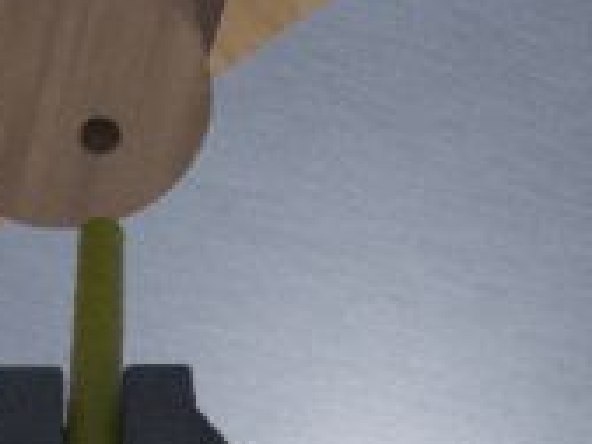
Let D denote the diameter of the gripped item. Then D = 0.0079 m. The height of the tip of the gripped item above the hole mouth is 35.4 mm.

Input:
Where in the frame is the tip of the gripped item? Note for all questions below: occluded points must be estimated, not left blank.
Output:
[101, 231]
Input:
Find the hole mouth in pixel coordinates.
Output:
[99, 136]
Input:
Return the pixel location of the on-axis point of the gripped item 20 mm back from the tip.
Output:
[98, 306]
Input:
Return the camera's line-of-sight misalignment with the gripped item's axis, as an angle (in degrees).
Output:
36.3
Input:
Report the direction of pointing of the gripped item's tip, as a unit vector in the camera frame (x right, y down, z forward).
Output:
[0.03, -0.60, 0.80]
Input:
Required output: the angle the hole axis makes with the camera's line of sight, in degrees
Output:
27.9
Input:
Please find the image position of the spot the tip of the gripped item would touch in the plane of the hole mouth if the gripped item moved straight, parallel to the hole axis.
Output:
[99, 135]
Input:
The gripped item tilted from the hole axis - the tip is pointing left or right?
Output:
Right
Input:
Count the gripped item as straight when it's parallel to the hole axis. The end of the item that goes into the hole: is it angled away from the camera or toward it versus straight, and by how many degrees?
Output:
Toward the camera, 3.3°
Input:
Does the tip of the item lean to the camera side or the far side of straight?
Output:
It leans to the camera side, by 3.3°.
